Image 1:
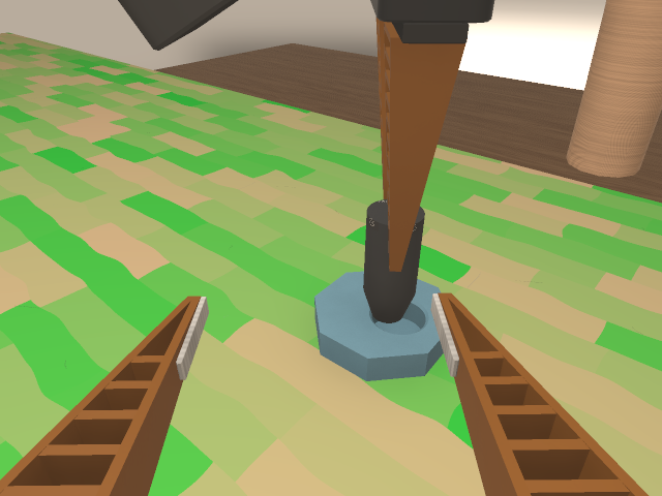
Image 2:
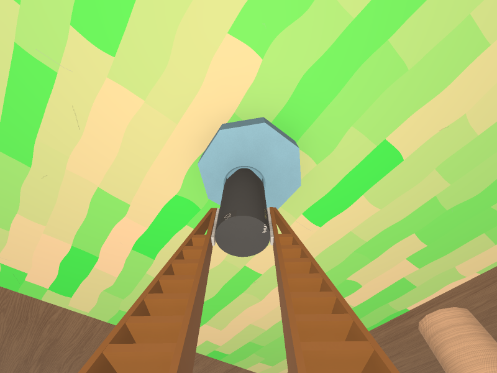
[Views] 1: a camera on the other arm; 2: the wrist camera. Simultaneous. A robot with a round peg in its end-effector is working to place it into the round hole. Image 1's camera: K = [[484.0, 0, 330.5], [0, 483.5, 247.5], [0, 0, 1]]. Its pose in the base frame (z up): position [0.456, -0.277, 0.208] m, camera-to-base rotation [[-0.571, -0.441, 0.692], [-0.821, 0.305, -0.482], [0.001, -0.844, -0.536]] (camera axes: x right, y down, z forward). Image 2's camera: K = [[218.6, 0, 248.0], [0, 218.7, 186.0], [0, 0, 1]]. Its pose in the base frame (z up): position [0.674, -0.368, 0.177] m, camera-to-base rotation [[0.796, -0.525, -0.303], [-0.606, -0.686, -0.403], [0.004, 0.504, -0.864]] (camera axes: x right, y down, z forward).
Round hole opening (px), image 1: (398, 314)
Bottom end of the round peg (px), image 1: (387, 312)
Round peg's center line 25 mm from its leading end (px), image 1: (390, 279)
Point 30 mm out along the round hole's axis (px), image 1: (402, 273)
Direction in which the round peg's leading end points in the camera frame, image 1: [0.00, 0.84, 0.54]
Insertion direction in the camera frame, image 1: [0.00, 0.84, 0.54]
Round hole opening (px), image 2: (244, 185)
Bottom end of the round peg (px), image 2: (244, 178)
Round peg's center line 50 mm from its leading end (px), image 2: (243, 216)
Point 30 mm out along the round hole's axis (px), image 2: (244, 205)
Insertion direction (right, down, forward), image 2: [0.00, -0.50, 0.86]
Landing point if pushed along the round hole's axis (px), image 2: (244, 177)
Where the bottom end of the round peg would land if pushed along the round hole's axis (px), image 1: (387, 314)

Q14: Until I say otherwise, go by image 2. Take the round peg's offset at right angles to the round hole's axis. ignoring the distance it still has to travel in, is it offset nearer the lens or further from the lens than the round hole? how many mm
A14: nearer the lens, 7 mm

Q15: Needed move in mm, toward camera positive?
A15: -7 mm
